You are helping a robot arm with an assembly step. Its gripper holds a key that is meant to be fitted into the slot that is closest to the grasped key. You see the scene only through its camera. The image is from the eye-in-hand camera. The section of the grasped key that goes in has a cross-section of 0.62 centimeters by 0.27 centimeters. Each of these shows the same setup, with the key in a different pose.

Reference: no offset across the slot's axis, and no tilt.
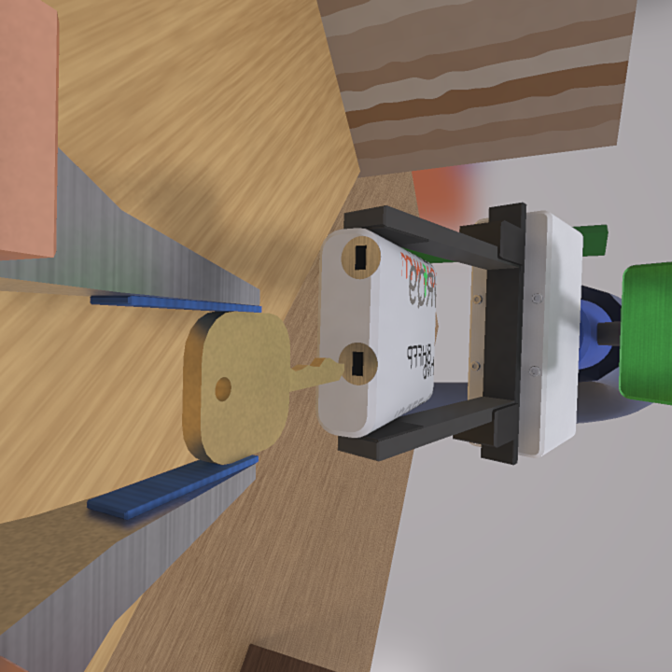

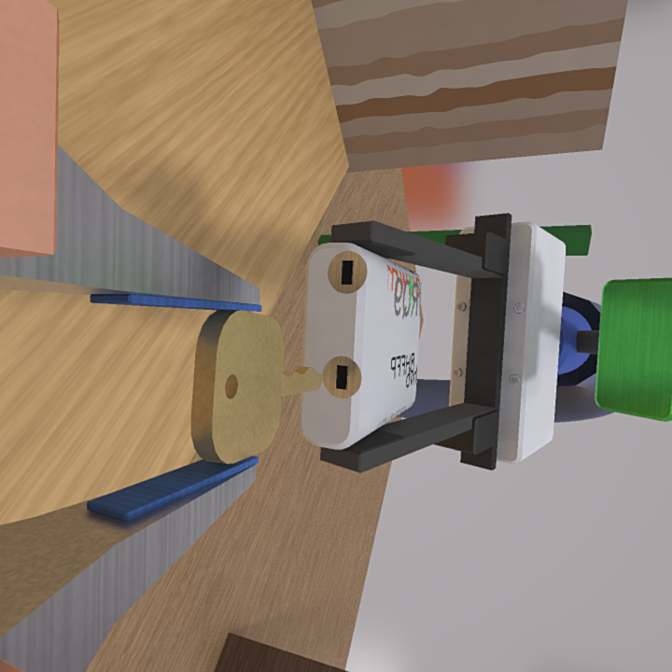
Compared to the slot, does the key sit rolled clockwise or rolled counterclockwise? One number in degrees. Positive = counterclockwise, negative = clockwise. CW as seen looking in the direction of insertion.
2
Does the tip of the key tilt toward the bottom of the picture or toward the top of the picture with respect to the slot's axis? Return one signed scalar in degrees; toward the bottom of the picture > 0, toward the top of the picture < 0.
3
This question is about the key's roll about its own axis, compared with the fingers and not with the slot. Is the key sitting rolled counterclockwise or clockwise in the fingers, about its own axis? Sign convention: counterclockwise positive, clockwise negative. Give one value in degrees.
0

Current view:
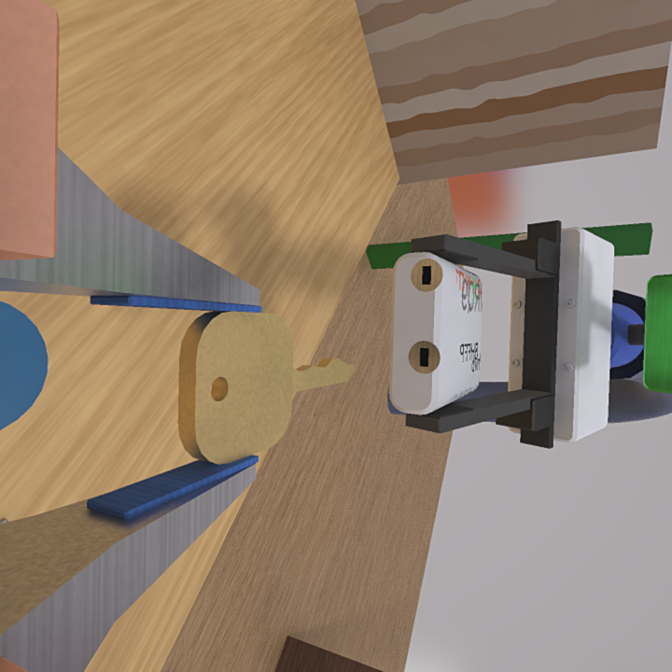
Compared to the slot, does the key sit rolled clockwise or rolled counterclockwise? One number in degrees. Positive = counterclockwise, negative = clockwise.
0
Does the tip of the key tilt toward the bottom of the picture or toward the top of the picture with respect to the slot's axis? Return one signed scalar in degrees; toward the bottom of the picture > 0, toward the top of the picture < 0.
0
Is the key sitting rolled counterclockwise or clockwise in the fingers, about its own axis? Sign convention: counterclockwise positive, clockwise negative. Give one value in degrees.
0

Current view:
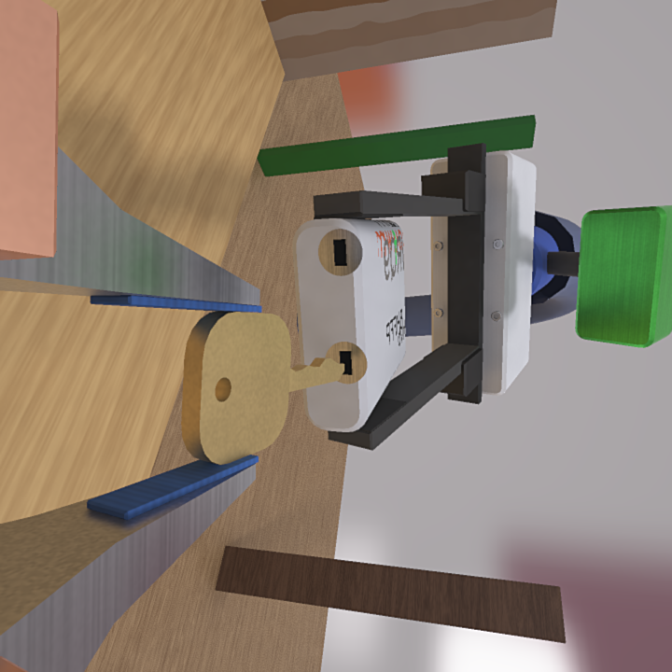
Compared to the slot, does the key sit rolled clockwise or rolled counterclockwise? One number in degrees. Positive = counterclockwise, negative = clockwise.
-2
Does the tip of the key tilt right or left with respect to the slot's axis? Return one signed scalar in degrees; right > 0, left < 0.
9
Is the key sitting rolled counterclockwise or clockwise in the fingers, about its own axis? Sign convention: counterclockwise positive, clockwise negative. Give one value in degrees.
-2

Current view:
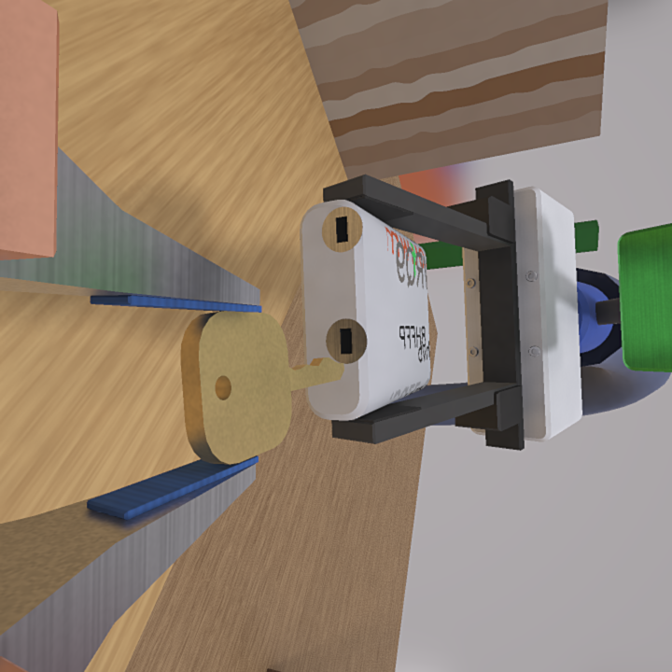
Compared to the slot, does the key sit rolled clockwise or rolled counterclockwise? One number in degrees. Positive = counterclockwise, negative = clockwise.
3
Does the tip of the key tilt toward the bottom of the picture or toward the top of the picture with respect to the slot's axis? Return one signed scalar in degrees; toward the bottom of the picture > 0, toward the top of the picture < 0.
0
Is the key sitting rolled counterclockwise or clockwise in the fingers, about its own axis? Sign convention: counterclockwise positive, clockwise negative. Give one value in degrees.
7

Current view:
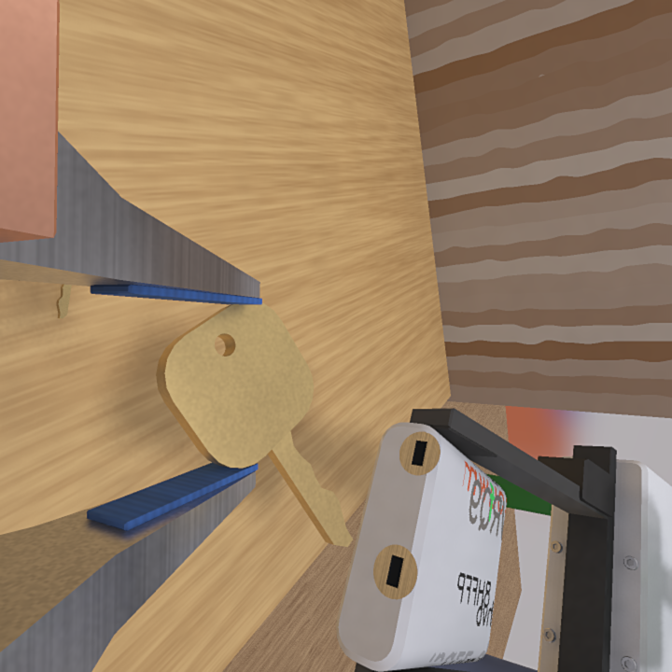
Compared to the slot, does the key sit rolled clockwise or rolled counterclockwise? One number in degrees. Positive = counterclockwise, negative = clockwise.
-3
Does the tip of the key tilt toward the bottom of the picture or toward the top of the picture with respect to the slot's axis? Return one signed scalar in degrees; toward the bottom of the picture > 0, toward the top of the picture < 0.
31
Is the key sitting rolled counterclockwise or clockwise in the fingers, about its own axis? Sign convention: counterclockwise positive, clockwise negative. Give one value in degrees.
18

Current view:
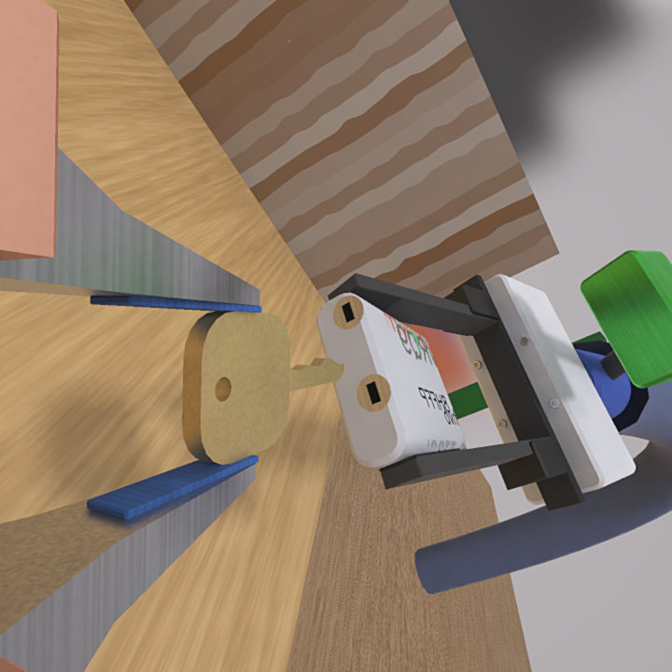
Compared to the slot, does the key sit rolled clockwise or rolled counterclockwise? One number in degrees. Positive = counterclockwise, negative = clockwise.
-27
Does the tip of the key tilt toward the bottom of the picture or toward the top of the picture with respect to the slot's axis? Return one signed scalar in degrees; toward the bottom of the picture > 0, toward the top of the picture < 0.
-12
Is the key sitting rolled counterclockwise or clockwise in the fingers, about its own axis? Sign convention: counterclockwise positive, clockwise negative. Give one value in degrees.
0
